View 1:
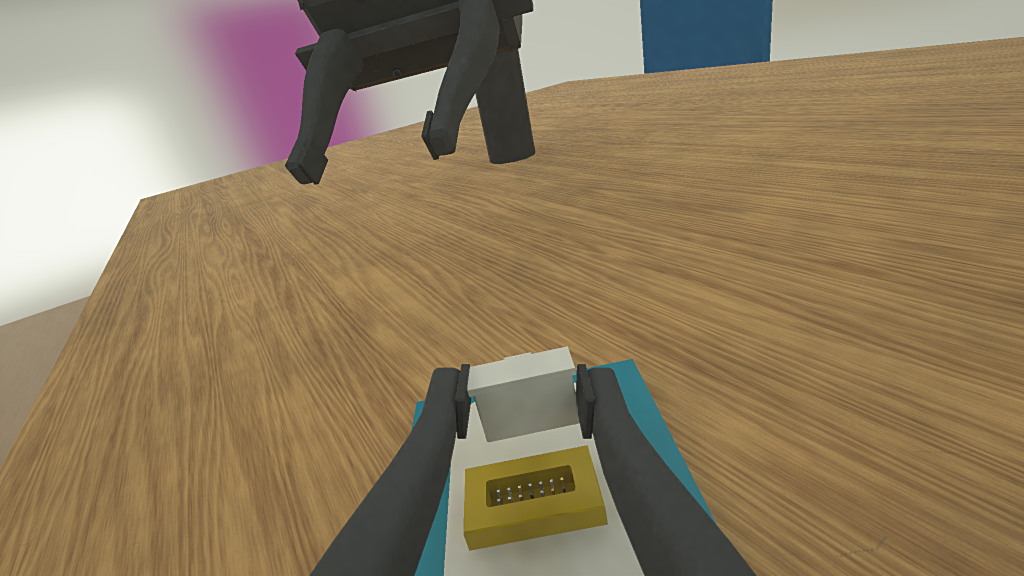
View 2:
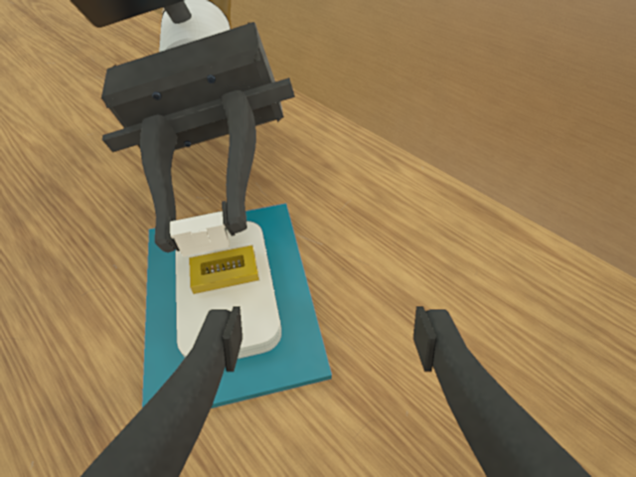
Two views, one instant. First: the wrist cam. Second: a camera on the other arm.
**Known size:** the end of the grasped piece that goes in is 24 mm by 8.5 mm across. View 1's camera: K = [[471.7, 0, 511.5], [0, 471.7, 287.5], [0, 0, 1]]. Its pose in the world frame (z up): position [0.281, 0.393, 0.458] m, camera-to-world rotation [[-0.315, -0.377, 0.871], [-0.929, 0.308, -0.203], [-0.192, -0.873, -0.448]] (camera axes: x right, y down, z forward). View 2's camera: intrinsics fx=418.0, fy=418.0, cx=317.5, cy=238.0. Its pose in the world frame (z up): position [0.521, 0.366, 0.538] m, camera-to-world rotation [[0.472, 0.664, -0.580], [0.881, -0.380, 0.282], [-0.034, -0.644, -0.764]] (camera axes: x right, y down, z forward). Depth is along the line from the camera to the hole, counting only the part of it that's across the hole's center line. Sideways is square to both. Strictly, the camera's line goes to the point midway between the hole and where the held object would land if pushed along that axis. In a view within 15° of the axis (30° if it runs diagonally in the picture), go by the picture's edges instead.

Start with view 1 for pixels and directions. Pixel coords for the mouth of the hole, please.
(529, 485)
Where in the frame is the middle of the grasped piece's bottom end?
(531, 422)
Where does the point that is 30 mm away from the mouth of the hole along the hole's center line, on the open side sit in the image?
(508, 401)
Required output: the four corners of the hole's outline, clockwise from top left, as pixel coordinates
(485, 480), (570, 464), (576, 490), (486, 507)
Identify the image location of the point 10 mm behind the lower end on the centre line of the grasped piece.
(524, 391)
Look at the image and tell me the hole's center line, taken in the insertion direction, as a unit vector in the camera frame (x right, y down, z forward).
[0.19, 0.87, 0.45]
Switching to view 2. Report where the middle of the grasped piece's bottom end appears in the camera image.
(205, 246)
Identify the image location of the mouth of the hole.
(222, 264)
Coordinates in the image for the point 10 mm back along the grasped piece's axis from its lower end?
(201, 233)
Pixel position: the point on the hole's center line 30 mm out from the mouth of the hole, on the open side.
(210, 229)
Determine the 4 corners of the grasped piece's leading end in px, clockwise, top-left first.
(182, 244), (228, 235), (230, 247), (182, 257)
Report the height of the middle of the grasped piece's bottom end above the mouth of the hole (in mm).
20.3
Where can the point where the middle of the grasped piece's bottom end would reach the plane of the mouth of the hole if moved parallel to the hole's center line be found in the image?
(214, 269)
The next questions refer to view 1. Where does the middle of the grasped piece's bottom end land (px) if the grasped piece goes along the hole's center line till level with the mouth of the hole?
(544, 476)
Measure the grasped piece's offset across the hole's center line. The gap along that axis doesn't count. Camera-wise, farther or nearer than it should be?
Farther
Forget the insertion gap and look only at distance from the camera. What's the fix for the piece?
Move it toward the camera.
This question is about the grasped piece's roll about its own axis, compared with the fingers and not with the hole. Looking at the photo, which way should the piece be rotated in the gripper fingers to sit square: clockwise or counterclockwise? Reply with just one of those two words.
clockwise
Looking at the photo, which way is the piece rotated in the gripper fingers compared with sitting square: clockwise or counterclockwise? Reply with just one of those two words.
counterclockwise
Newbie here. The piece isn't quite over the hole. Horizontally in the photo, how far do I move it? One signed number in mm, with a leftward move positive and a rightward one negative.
+4.6 mm
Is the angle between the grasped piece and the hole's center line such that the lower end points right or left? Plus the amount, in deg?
0 degrees
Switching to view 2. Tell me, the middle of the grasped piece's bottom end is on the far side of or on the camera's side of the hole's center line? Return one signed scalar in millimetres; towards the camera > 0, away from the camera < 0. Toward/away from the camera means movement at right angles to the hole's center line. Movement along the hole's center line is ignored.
1.0
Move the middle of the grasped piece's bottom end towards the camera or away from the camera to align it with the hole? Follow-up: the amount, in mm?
1.0 mm away
